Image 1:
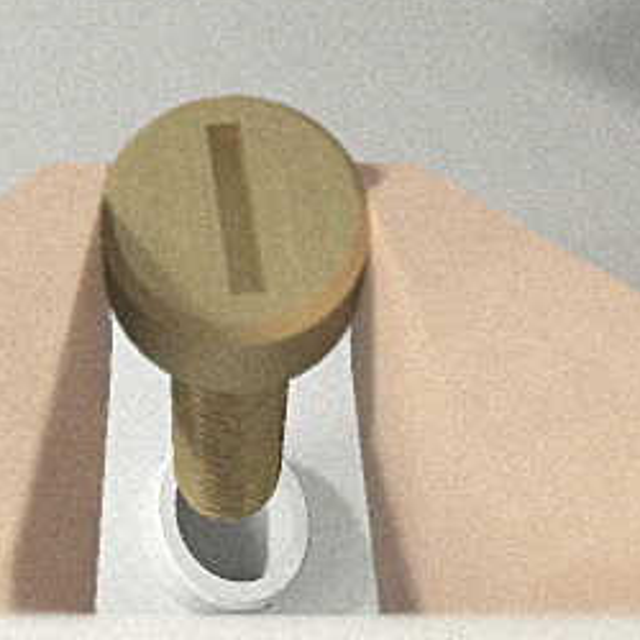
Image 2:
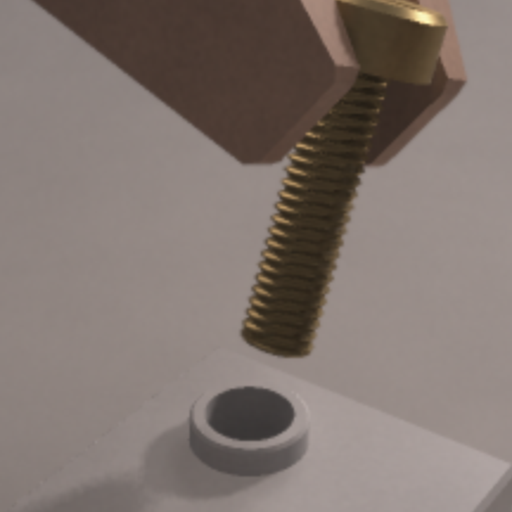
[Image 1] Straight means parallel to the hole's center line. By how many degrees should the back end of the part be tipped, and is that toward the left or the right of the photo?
20°, toward the right.

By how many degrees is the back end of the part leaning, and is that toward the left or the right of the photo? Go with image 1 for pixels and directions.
20°, toward the left.

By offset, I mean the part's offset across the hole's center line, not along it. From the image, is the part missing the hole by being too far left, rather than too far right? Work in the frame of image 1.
Yes

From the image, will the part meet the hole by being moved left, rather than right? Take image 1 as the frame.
No

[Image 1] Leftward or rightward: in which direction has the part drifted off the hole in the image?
Leftward
